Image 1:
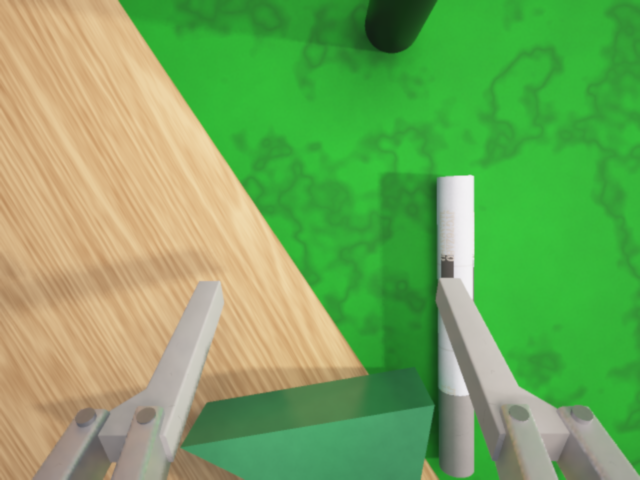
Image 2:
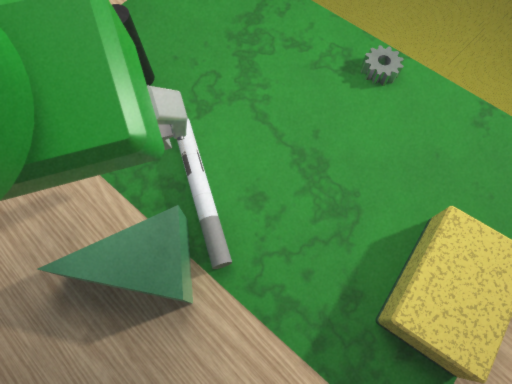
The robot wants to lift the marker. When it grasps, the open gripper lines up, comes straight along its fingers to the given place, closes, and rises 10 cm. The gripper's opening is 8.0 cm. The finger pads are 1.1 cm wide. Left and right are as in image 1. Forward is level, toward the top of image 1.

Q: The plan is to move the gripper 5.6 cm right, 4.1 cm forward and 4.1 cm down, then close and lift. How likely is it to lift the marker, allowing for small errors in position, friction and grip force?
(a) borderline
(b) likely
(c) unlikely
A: b

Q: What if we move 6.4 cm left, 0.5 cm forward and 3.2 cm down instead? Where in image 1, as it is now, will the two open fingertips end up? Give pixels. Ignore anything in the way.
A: (97, 264) and (275, 262)

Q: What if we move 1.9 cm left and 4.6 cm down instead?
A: (206, 271) and (373, 269)
